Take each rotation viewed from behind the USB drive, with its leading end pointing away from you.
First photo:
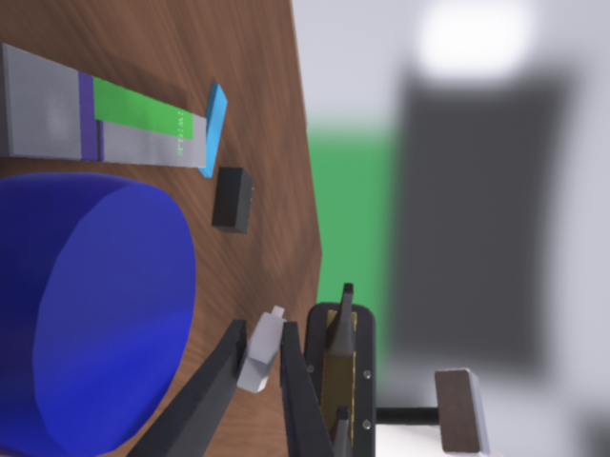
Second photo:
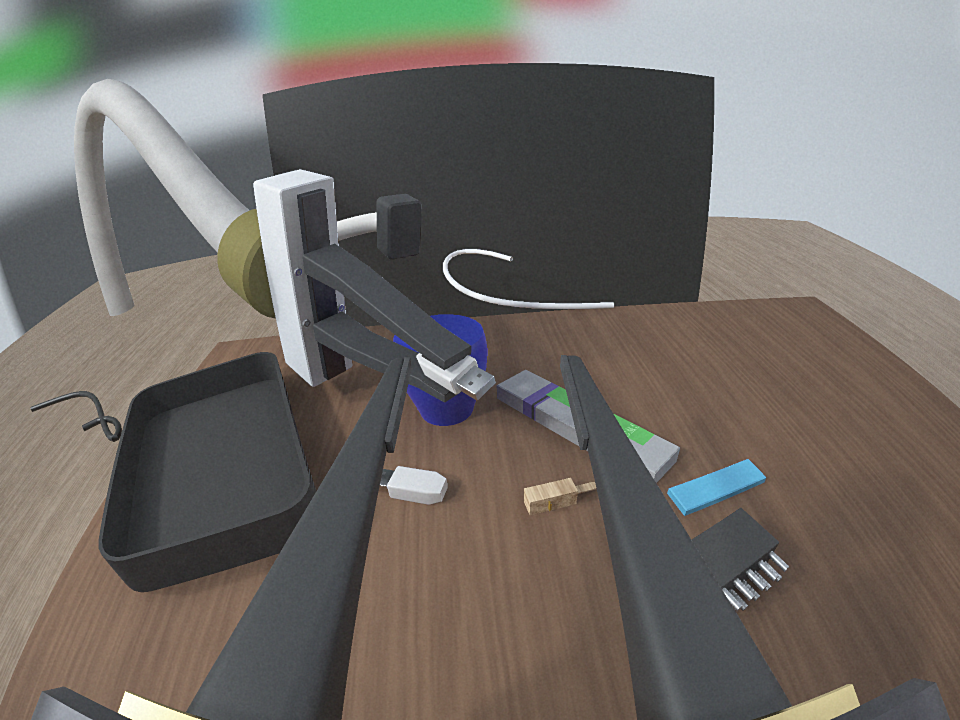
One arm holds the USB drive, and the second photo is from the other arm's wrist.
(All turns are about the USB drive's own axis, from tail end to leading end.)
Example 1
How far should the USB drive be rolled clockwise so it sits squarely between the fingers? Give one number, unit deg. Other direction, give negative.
-18

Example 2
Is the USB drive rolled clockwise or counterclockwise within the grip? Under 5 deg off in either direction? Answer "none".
clockwise
